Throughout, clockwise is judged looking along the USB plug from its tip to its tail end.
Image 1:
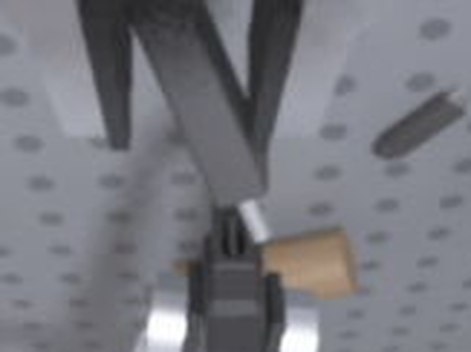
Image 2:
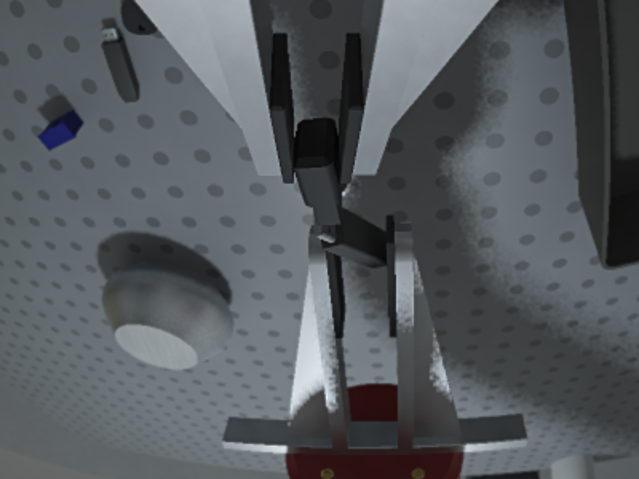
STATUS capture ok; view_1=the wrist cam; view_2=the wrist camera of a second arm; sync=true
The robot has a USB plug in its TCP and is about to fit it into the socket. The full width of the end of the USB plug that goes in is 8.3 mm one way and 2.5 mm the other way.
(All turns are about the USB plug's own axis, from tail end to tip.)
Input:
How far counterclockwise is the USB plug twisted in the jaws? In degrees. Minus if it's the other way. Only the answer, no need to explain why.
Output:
4
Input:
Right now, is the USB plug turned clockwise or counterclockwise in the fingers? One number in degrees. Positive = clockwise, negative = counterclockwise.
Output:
-4
